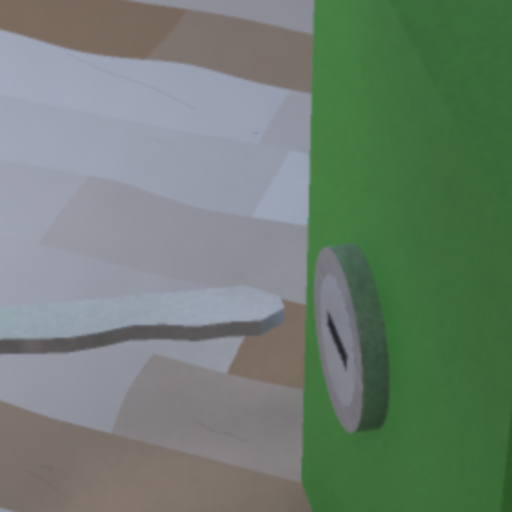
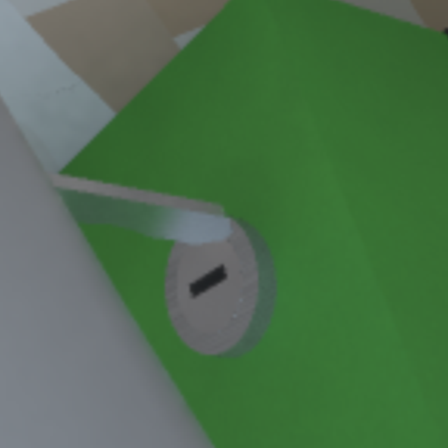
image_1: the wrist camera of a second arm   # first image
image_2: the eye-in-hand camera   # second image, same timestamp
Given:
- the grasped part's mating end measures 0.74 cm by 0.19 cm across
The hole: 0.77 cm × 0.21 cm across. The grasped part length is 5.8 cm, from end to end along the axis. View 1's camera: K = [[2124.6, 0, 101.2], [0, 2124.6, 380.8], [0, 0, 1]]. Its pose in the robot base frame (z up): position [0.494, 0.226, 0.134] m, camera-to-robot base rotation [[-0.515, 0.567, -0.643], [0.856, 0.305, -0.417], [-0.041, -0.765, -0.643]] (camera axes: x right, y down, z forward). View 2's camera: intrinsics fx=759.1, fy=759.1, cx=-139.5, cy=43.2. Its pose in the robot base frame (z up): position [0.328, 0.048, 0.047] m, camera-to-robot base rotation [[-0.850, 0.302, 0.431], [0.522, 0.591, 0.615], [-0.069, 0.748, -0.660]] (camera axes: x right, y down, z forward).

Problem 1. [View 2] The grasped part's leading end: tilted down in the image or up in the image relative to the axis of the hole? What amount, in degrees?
up, 3 degrees
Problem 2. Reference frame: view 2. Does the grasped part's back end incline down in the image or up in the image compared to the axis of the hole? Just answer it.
down
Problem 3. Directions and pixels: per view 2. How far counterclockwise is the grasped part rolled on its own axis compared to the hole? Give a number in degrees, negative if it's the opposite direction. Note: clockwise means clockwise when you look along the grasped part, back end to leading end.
+5
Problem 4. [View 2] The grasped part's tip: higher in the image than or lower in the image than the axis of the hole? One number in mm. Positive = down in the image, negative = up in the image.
-7.2
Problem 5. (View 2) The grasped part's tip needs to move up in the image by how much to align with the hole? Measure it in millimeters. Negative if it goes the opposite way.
-7.2
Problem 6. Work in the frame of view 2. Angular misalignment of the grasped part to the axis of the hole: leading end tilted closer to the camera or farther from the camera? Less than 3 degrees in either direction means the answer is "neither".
neither
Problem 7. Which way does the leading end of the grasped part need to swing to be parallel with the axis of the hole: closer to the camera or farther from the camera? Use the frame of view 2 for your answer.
closer
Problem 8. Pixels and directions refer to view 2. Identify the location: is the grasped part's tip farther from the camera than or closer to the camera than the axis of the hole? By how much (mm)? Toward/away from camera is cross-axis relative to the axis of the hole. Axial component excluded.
closer, 6.5 mm
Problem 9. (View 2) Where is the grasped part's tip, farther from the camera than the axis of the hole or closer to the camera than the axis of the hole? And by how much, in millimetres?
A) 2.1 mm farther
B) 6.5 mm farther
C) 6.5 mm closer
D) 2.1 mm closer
C
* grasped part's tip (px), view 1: (281, 309)
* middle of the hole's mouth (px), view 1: (337, 340)
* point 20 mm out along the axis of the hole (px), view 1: (141, 368)
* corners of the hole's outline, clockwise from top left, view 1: (328, 308), (347, 355), (347, 372), (327, 325)
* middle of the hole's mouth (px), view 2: (207, 281)
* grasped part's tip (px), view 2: (225, 229)
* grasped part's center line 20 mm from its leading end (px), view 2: (89, 205)
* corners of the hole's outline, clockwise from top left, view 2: (189, 285), (224, 263), (227, 278), (192, 299)
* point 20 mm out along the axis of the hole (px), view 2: (77, 252)
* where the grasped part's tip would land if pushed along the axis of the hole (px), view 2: (248, 235)
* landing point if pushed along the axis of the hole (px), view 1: (313, 304)
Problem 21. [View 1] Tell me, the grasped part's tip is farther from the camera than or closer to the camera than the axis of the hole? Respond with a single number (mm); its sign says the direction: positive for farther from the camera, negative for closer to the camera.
+8.9
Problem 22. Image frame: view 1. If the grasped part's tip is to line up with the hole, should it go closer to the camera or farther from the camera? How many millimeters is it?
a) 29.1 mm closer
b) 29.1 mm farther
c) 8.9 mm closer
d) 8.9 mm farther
c
